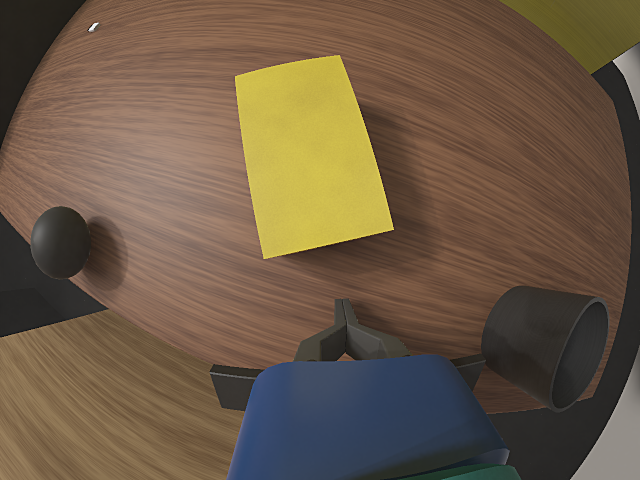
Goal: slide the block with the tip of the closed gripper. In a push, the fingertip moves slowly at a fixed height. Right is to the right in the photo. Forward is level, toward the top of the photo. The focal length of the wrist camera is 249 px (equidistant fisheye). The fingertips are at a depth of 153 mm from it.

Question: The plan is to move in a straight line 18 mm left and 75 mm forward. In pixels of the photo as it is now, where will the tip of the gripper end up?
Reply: [313, 195]

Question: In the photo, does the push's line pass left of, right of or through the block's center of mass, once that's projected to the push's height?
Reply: Through it

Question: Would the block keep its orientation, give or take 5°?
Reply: Yes
